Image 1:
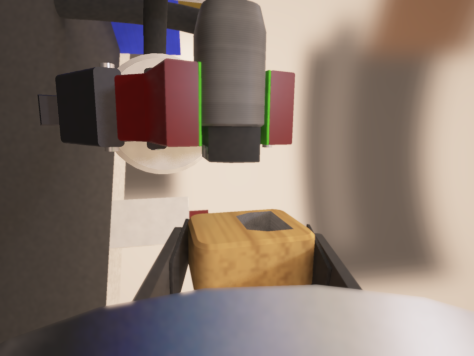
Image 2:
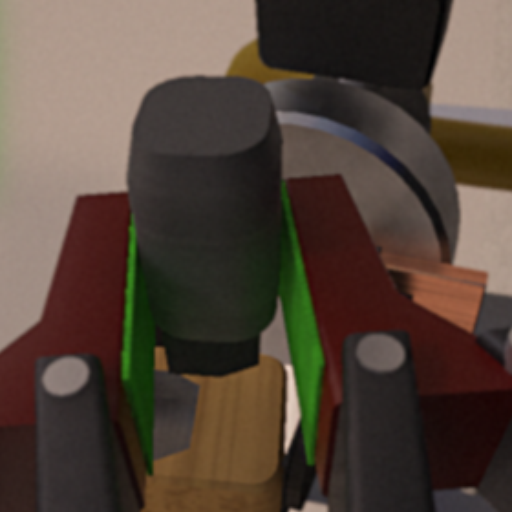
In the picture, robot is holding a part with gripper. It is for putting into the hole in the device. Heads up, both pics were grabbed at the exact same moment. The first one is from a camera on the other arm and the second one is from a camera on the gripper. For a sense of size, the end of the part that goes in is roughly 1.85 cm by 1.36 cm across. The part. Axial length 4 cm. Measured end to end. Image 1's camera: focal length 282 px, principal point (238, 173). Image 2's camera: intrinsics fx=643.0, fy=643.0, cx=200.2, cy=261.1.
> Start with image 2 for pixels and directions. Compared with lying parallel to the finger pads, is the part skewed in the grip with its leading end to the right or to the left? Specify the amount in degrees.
0°

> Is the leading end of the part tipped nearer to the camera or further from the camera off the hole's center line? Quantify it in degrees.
0°
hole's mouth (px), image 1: (261, 220)
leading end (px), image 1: (227, 159)
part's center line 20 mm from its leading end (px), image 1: (228, 89)
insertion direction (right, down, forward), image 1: [-0.01, 0.99, 0.17]
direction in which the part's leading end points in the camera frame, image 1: [-0.01, 0.99, 0.17]
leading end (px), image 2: (219, 330)
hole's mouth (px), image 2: (157, 412)
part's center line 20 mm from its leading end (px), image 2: (212, 239)
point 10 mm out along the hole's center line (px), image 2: (150, 380)
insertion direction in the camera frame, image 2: [0.07, 0.72, 0.70]
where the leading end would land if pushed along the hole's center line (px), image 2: (225, 404)
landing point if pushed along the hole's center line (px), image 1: (227, 226)

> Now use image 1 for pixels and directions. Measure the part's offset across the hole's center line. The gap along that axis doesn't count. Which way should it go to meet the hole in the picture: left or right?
Right

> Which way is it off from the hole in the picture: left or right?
Left
